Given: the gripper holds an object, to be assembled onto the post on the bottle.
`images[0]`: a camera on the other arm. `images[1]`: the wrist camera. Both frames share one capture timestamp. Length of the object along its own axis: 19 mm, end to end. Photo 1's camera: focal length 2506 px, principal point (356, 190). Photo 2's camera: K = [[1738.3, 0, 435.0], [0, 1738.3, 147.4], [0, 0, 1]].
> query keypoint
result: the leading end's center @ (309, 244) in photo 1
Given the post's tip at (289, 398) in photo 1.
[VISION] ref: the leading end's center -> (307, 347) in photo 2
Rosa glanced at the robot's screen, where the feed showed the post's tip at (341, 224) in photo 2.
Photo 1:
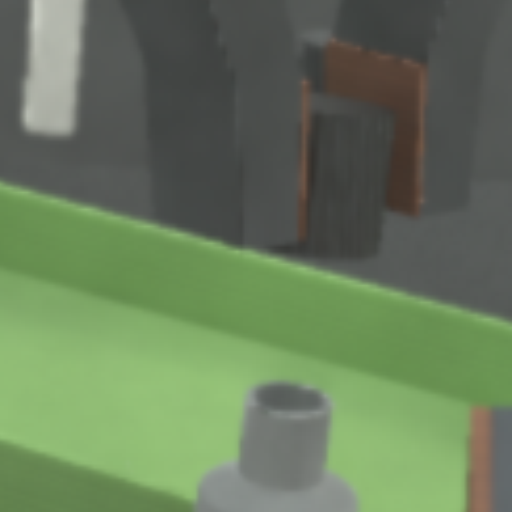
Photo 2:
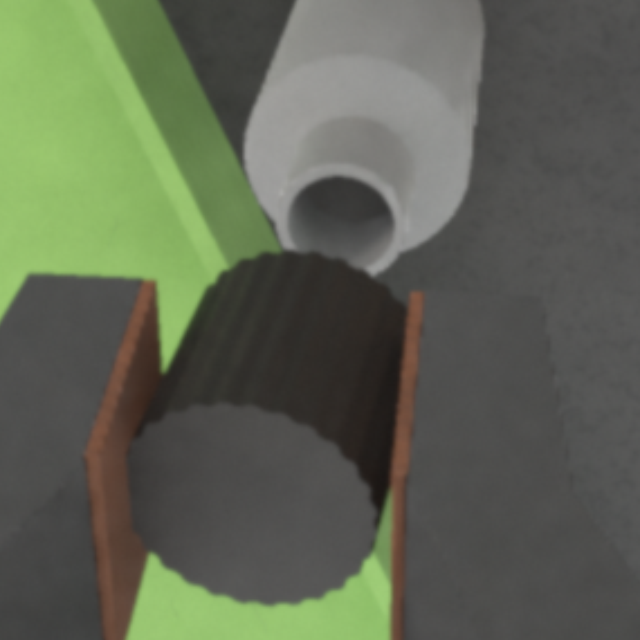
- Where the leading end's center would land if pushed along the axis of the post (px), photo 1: (291, 399)
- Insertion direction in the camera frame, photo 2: [0.06, -0.42, 0.91]
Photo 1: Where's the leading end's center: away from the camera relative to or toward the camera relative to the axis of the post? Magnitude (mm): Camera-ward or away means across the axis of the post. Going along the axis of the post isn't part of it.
Toward, 0.1 mm
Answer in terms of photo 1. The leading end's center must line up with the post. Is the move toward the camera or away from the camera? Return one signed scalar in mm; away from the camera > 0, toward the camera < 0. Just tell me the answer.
0.1
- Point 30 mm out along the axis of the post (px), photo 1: (312, 192)
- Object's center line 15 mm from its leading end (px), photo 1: (322, 134)
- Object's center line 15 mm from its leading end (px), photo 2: (261, 469)
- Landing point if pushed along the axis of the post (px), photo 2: (339, 221)
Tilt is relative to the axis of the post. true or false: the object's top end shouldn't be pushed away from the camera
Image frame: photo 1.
true
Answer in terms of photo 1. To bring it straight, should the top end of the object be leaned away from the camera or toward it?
Lean it 8 degrees toward the camera.
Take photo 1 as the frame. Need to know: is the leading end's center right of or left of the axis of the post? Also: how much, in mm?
Right, 0.4 mm
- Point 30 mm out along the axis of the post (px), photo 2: (297, 401)
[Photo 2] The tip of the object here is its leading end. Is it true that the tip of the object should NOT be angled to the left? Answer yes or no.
no
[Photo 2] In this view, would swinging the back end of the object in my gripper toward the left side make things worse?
Yes
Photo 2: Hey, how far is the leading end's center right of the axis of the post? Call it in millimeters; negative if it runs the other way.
-0.2
